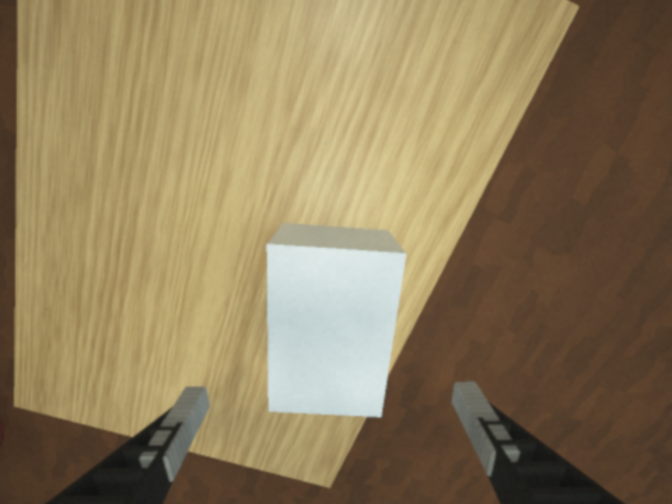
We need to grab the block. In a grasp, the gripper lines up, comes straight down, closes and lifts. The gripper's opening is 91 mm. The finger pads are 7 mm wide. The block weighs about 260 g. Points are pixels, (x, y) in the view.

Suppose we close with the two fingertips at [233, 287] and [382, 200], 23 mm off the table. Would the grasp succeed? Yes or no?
No
